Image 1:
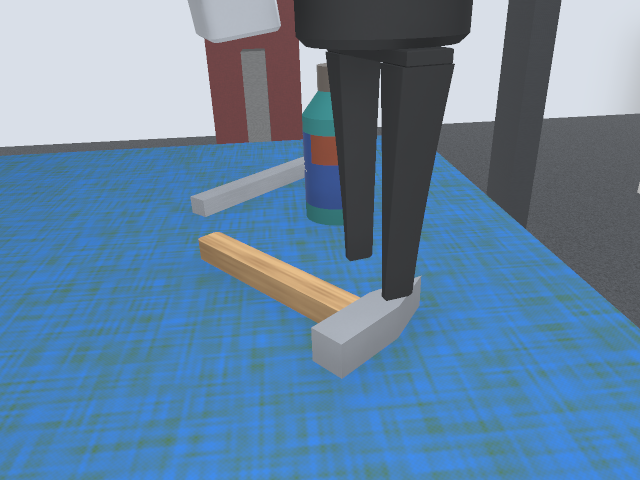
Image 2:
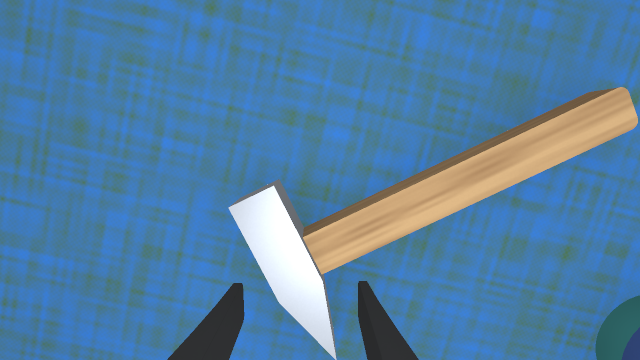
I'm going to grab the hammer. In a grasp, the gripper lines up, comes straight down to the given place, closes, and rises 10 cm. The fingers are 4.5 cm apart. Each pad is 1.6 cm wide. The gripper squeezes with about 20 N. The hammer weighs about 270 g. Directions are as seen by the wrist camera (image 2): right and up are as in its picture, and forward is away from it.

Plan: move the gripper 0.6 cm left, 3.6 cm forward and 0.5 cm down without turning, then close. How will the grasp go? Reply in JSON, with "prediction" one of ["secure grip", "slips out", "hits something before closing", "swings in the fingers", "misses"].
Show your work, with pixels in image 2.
Open fingertips: (248, 284) and (338, 283)
Their height above the table: 0.2 cm
Way in: clear.
The fingers overlap it by 2.0 cm from their tips.
Width at the pads: 2.3 cm
Once gripped, the pads press on it about 10° from head-on.
Weight: about 270 g
Center of mass: (307, 248), 2.2 cm horizontally from the middle of where it's gripped
The pads can hold that.
Answer: {"prediction": "secure grip"}

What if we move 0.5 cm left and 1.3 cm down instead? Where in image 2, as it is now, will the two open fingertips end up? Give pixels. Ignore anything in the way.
(230, 332) and (344, 330)

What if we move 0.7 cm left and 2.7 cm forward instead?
(241, 279) and (336, 278)
